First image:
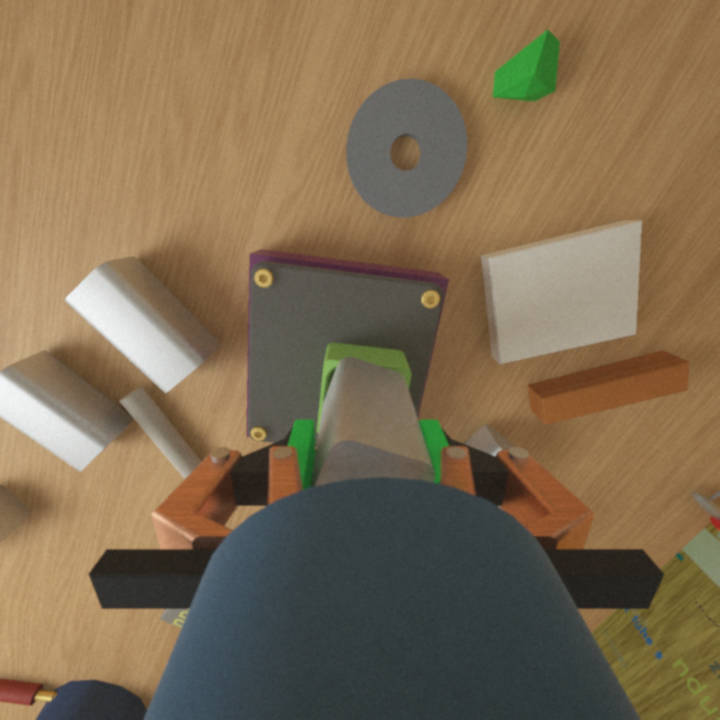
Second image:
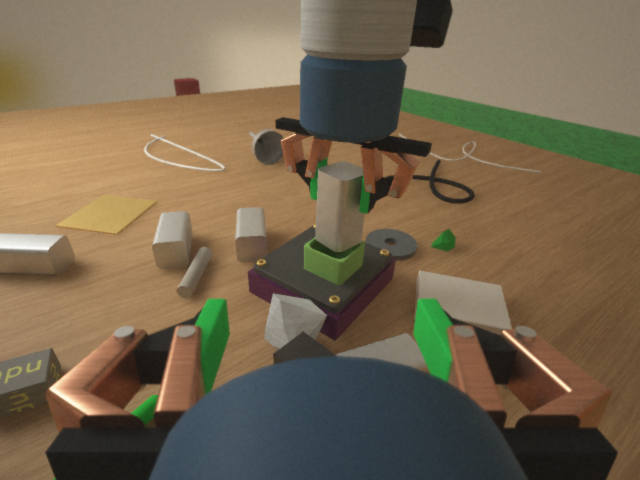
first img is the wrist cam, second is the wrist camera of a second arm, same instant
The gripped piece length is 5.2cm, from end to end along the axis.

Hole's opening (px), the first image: (362, 403)
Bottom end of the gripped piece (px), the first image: (363, 395)
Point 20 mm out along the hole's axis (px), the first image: (364, 432)
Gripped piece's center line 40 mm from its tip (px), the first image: (367, 462)
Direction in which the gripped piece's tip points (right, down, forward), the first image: [0.00, -0.38, 0.93]
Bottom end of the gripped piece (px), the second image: (338, 239)
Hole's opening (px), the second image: (334, 244)
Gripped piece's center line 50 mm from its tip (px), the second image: (343, 173)
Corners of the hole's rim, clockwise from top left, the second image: (307, 245), (329, 229), (362, 242), (340, 260)
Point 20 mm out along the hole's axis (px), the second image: (336, 219)
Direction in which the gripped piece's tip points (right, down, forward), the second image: [-0.02, 0.84, 0.54]
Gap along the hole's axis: 1.6 mm
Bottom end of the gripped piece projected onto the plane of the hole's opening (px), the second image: (338, 241)
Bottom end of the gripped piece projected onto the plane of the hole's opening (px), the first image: (363, 393)

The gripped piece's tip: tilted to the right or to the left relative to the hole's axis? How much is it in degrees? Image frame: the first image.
0°

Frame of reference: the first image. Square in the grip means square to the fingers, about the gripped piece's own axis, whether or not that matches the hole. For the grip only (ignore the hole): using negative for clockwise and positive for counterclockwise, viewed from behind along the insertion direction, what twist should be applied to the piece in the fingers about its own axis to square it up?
20°

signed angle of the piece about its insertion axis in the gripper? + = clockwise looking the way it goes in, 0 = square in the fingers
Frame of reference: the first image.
+20°

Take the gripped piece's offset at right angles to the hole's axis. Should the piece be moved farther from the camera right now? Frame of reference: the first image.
Yes

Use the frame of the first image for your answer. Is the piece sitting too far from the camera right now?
No

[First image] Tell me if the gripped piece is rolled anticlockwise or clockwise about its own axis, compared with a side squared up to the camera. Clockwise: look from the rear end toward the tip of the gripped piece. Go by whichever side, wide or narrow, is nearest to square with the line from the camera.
Clockwise

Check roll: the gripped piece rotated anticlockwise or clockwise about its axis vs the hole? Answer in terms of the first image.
Clockwise

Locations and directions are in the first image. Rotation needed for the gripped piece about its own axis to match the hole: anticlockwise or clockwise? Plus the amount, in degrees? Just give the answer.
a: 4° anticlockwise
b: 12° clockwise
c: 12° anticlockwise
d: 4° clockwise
c
